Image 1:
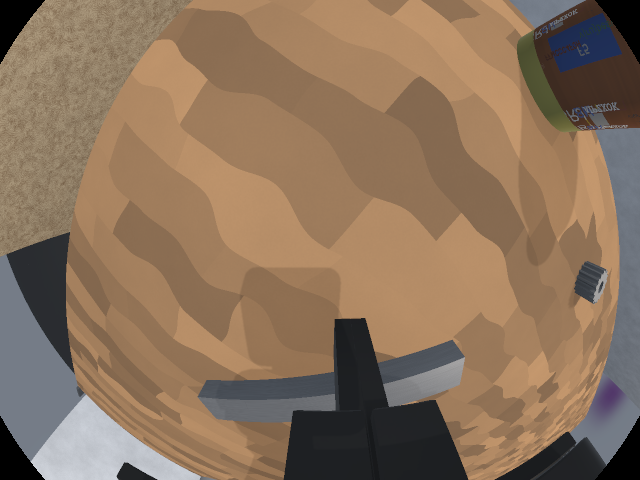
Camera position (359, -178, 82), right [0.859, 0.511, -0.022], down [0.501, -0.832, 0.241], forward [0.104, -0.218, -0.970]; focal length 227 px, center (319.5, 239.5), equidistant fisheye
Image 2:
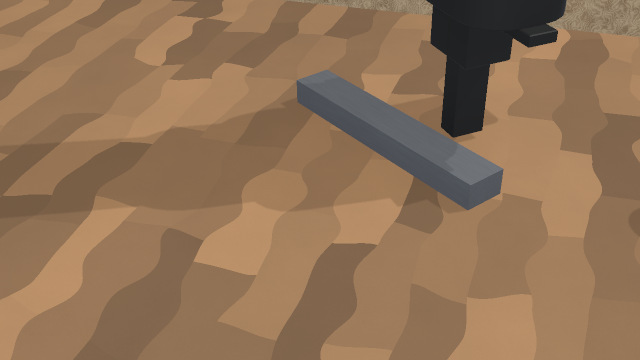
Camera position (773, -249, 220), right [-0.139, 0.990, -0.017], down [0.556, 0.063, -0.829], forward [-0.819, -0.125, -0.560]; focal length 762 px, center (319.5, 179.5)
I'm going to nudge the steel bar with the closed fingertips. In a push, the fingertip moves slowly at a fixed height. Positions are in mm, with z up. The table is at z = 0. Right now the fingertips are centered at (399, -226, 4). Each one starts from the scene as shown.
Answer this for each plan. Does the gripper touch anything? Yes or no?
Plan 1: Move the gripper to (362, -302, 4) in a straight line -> Yes
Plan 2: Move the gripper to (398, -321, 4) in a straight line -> Yes
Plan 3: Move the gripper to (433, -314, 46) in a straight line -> Yes
